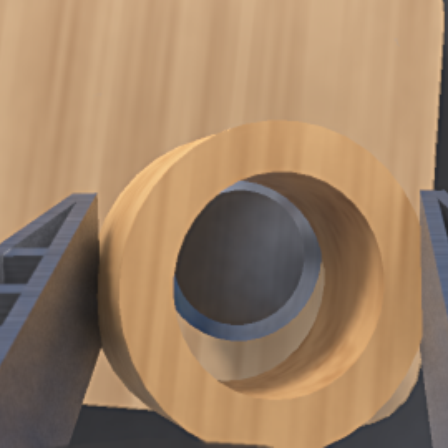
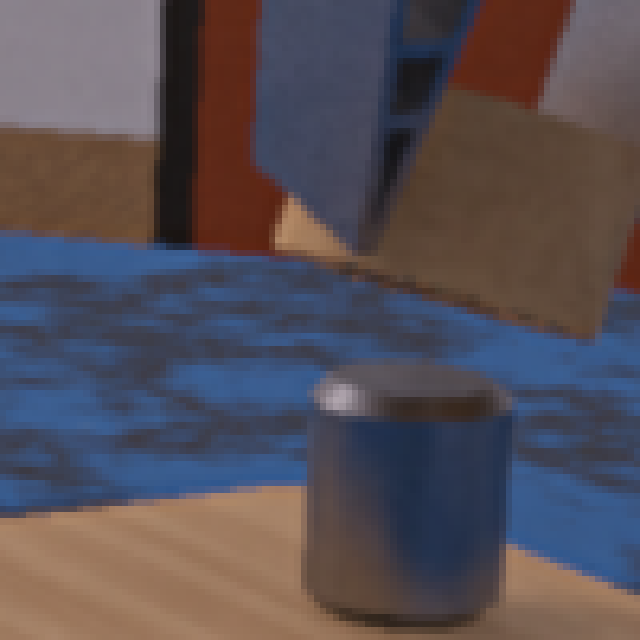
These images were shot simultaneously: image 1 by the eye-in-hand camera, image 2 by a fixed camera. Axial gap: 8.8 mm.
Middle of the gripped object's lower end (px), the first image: (233, 278)
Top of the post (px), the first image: (238, 256)
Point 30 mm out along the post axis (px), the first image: (215, 264)
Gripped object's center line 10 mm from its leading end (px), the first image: (257, 280)
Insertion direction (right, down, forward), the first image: [-0.03, 0.22, 0.97]
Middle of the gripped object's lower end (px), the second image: (433, 295)
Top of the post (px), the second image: (412, 378)
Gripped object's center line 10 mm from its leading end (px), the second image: (463, 197)
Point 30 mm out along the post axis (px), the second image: (429, 76)
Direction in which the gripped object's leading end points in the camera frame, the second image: [-0.29, 0.96, 0.00]
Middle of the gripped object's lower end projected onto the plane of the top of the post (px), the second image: (428, 383)
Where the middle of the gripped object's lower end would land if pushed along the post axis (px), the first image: (238, 275)
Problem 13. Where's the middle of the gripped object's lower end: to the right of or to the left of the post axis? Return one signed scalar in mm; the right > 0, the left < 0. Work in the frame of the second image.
+1.5
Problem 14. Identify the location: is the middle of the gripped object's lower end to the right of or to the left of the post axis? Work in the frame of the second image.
Right
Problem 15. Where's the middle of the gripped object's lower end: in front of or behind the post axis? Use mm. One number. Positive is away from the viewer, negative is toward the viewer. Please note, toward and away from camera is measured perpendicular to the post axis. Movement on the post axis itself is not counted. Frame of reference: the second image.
-1.6
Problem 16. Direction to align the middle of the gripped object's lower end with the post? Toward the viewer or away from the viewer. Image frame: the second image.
Away
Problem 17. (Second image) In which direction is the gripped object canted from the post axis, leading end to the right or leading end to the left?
Left
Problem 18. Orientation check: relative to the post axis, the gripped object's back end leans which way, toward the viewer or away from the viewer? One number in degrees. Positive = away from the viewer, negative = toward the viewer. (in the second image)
+14
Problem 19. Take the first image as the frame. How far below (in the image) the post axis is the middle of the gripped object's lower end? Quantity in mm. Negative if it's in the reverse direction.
+2.2
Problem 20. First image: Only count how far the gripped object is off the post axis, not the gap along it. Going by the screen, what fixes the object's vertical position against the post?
Bring it higher
